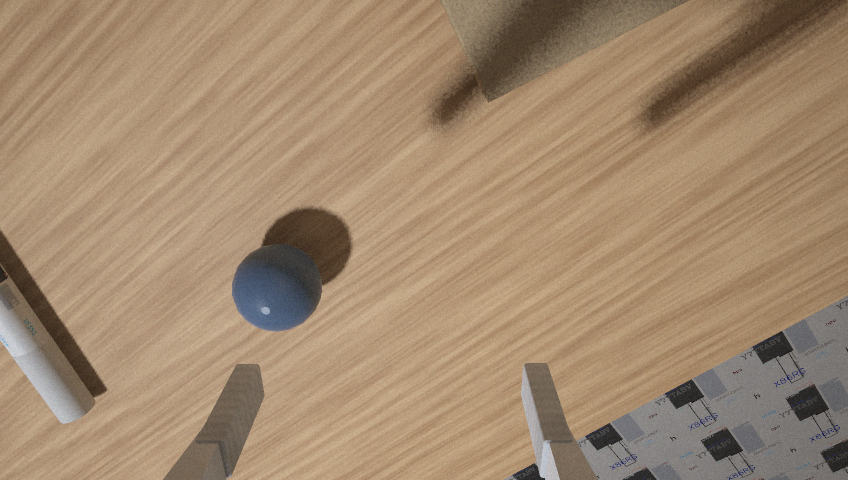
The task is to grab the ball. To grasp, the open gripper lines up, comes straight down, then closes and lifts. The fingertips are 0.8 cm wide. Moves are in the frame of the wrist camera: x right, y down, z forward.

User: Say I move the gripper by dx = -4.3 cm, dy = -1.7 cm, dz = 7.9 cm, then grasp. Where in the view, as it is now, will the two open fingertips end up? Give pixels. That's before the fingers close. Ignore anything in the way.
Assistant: (216, 288) and (380, 287)

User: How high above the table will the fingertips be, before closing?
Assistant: 1.7 cm

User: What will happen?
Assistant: It's held firmly, and lifts cleanly.
